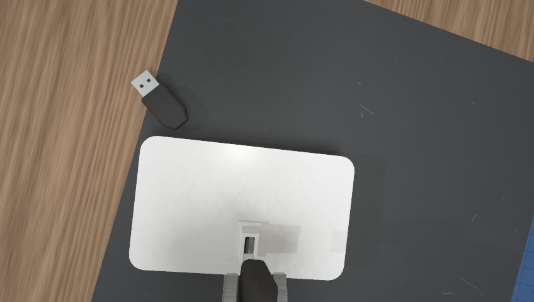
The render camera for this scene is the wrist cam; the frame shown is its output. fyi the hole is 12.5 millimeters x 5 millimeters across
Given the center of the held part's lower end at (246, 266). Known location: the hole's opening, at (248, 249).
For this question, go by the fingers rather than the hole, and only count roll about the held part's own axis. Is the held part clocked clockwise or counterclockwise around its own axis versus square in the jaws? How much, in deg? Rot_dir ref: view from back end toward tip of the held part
clockwise, 8°
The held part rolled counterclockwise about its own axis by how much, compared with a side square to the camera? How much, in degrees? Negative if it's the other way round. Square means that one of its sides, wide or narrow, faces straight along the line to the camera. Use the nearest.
-27
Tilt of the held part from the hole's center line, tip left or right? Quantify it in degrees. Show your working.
Tip at (246, 266)
20 mm back along its center line: (255, 290)
If it were straight, that would be at (248, 290)
The difference has a component of 6.3 px right
At about 2.68 px/mm, that's 6.3 / 2.68 = 2.4 mm
Its back end leans asin(2.4 / 20) = 7° that way, so its tip points left
Answer: left, 7°
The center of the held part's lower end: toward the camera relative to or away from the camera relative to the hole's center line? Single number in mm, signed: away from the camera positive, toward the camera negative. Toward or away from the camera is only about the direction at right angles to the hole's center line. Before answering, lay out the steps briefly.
Tip at (246, 266), hole at (248, 249)
Gap along the axis ≈ 16.9 mm
Pushed straight in, it lands at (245, 252)
Its miss has a component of 2.5 px away from the camera
Scale that way ≈ 1.94 px/mm
Offset = 2.5 / 1.94 = 1.3 mm
Answer: 1.3
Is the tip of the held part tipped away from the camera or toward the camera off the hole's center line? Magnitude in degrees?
toward, 1°
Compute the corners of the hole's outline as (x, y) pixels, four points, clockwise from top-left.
(245, 236), (255, 237), (252, 261), (242, 261)
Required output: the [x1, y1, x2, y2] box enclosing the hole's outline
[242, 236, 255, 261]
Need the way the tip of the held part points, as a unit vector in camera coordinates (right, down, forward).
[-0.23, -0.02, 0.97]
